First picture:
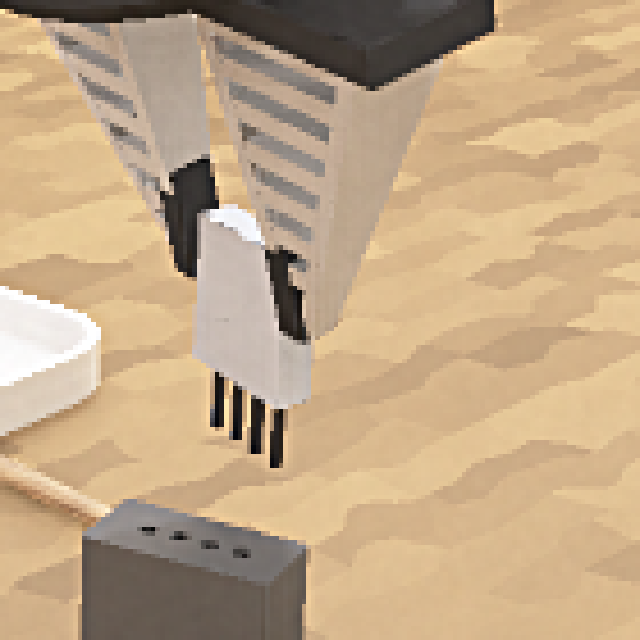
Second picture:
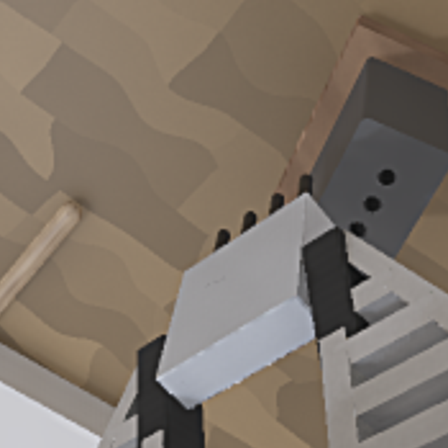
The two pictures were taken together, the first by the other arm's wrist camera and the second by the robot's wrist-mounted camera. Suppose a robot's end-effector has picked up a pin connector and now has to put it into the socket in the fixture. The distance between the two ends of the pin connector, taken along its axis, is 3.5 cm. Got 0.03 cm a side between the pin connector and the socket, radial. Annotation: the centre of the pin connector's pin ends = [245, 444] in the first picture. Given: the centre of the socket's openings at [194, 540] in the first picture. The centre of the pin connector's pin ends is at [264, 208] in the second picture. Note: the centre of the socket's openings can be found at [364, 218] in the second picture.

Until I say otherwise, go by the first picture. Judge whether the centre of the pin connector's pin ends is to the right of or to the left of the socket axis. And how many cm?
Right, 0.7 cm

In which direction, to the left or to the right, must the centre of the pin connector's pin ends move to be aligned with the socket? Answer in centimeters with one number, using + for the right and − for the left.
-0.7

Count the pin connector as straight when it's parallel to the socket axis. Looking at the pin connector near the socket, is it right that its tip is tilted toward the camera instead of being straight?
No

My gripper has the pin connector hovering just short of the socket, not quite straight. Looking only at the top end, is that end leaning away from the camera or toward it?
Toward the camera.

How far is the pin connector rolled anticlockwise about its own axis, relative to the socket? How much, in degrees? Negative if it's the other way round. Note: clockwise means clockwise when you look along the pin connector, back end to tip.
-29

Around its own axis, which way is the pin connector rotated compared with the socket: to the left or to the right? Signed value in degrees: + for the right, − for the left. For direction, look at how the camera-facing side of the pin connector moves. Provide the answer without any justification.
-29

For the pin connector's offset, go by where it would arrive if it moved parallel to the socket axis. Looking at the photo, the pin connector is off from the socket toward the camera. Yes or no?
No

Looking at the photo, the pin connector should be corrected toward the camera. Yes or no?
Yes
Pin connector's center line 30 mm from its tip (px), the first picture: [257, 261]
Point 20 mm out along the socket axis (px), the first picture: [199, 416]
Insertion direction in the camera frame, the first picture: [0.00, 0.93, 0.37]
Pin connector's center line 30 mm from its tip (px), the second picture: [243, 331]
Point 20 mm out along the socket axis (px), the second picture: [359, 292]
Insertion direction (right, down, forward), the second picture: [0.15, -0.61, 0.78]
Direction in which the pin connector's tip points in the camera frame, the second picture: [0.11, -0.60, 0.79]
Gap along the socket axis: 0.9 cm
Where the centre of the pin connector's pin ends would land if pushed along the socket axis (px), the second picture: [271, 177]
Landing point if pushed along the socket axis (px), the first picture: [243, 500]
